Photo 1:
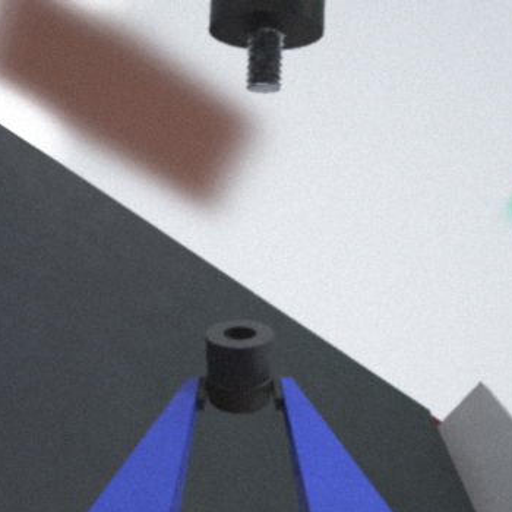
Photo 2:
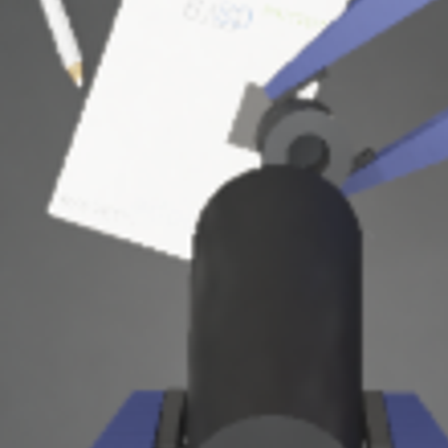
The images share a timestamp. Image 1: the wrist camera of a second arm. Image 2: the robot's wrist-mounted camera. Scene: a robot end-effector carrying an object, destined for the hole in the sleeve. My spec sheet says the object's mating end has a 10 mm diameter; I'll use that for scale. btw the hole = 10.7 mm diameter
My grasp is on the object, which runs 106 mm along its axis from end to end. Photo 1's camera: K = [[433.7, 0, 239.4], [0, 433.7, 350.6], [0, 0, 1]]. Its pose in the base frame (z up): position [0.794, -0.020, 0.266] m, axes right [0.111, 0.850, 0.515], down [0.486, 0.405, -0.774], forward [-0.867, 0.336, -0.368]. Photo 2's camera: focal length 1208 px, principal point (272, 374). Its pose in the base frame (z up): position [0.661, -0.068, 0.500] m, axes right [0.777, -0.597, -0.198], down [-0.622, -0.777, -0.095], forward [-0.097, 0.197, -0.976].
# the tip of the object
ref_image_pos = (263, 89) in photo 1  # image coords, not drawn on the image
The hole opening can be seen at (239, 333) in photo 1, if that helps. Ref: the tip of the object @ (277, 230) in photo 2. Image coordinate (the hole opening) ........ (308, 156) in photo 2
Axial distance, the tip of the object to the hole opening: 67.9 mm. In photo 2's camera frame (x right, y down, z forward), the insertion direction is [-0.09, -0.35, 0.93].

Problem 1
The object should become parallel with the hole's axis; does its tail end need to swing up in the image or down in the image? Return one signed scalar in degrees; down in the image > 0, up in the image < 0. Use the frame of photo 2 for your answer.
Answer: -1.4
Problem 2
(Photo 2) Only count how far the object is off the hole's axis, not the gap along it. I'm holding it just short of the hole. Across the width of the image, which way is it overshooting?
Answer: To the left.
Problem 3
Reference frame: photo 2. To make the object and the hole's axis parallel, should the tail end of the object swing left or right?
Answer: Right
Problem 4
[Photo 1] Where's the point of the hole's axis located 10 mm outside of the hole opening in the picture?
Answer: (239, 303)
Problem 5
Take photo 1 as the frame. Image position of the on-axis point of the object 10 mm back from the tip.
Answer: (265, 47)
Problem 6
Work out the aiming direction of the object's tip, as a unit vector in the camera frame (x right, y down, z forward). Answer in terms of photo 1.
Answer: [-0.03, 0.94, 0.35]
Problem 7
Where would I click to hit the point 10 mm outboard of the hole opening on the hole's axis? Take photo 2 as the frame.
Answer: (313, 164)
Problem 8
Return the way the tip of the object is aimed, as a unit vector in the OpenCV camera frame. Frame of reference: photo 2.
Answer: [0.01, -0.37, 0.93]
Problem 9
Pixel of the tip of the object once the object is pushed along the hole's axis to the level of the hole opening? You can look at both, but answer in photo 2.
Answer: (250, 161)
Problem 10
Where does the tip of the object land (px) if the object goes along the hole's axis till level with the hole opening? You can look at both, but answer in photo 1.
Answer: (258, 318)
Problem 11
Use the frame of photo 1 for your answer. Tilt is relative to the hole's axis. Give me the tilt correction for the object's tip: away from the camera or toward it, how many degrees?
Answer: Away from the camera, 5.8°
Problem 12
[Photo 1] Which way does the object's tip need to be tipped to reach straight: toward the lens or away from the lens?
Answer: Away from the lens, by 5.8°.
